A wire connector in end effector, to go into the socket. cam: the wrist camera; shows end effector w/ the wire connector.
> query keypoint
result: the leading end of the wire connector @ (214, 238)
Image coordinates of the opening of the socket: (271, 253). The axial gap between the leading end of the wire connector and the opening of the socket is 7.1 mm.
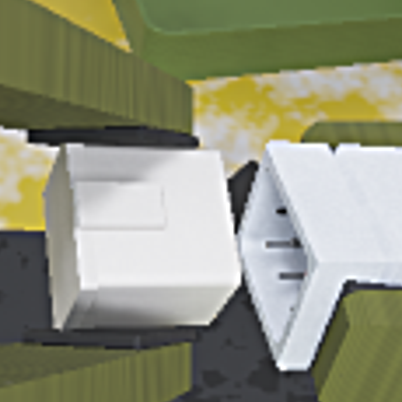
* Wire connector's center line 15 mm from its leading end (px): (98, 237)
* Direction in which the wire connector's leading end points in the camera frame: [0.91, 0.02, 0.42]
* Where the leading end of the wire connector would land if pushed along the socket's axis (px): (266, 238)
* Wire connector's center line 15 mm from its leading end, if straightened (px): (97, 236)
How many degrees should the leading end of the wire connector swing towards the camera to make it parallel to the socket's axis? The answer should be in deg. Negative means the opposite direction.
0
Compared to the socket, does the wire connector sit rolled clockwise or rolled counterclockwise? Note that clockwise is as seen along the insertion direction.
Clockwise
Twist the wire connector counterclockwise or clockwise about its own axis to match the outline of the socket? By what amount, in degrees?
Counterclockwise, 21°
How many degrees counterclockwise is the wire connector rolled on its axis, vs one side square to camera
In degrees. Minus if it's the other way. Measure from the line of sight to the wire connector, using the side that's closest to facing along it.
27
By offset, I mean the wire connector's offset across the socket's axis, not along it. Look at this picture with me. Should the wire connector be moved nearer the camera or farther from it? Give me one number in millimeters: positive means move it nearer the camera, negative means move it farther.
+2.0 mm
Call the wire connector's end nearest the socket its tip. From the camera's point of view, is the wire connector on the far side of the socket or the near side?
The far side
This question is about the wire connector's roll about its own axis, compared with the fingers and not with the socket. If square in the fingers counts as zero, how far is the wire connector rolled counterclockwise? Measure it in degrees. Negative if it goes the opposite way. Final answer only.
27
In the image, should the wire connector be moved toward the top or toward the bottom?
Bottom
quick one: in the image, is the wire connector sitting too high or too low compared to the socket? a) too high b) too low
a
